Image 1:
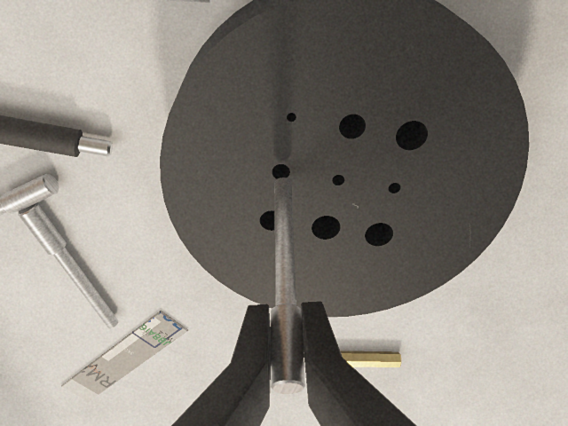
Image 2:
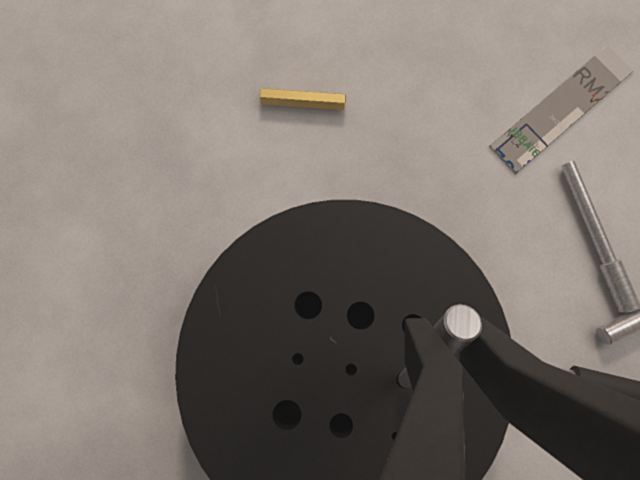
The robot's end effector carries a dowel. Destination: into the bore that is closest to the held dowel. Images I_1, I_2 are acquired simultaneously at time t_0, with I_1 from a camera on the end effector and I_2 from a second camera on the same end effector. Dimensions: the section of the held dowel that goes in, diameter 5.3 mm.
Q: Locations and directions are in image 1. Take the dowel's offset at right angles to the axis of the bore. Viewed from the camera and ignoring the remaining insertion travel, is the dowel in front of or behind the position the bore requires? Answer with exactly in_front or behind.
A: behind

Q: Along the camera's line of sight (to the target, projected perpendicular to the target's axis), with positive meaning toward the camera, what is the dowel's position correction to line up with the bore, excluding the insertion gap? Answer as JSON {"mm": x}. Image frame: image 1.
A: {"mm": 1}

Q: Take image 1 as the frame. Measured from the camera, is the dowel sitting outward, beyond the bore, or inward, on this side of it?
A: Outward

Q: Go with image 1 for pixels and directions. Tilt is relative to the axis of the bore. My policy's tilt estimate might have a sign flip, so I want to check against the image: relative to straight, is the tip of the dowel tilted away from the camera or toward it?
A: The tip is tilted toward the camera.

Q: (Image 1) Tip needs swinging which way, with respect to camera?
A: Away from the camera.
